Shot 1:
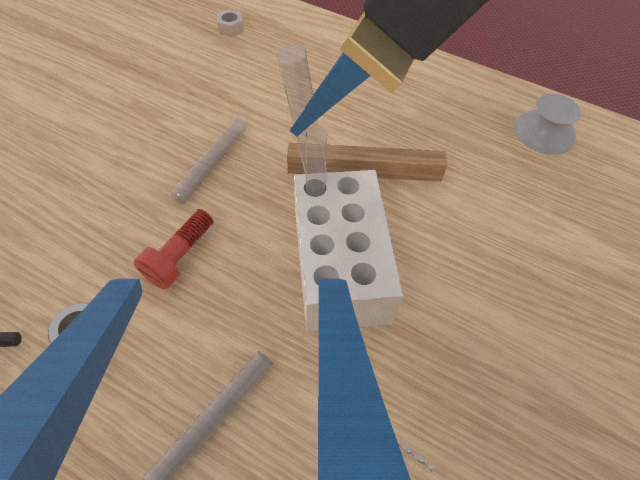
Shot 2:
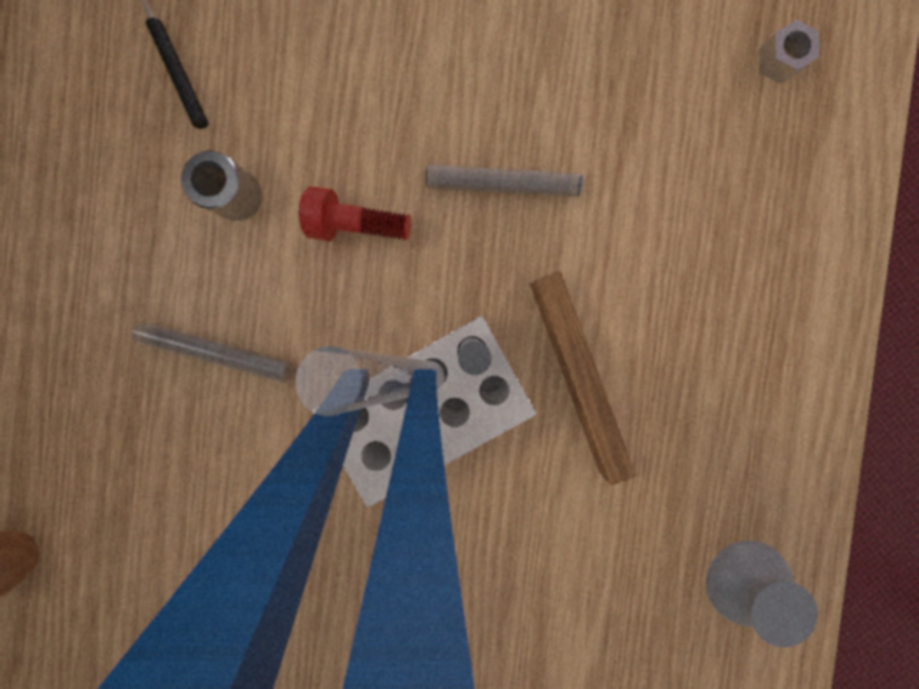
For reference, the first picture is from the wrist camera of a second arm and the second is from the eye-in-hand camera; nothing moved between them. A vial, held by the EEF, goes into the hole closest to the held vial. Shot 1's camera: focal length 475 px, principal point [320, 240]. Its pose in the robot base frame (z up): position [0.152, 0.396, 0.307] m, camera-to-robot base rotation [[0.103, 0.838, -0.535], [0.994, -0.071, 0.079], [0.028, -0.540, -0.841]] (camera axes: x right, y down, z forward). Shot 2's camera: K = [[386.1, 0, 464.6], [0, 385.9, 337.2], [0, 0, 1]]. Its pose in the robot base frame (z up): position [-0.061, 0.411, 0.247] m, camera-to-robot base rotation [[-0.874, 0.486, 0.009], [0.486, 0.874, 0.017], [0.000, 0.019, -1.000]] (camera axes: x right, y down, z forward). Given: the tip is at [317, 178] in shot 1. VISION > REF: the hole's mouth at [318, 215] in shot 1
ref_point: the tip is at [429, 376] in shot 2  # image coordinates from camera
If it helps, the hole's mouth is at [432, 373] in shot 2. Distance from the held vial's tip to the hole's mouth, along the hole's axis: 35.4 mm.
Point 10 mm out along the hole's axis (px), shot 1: [318, 206]
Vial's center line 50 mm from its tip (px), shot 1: [305, 122]
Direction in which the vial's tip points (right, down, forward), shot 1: [0.12, 0.48, 0.87]
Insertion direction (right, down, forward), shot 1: [-0.03, 0.54, 0.84]
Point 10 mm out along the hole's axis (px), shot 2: [431, 375]
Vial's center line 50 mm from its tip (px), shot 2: [395, 377]
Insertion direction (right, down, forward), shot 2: [0.00, -0.02, 1.00]
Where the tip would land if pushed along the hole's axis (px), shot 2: [435, 368]
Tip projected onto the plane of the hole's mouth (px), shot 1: [316, 212]

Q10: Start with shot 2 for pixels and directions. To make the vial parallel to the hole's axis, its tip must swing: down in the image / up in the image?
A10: Up

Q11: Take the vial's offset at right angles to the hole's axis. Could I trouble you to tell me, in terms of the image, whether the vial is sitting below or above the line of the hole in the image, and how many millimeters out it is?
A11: Above, 2.4 mm

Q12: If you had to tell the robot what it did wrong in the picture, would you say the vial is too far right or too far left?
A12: I'd say it's too far right.

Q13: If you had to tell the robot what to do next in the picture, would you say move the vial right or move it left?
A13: I'd say move it left.

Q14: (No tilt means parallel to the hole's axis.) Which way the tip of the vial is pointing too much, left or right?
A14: It points too much to the right.

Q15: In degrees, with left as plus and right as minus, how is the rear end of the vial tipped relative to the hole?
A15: +7°

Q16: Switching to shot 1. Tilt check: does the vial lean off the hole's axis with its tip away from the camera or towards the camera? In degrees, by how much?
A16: Away, 4°
